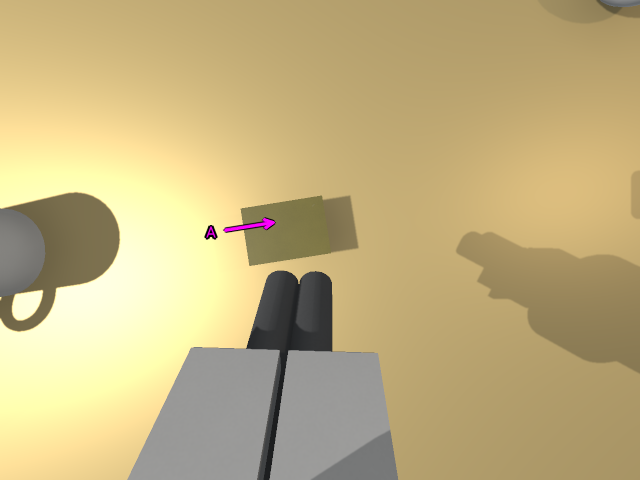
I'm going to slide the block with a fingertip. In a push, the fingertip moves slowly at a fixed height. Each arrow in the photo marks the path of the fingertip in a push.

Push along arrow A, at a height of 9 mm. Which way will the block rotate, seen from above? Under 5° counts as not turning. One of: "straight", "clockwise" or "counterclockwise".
clockwise
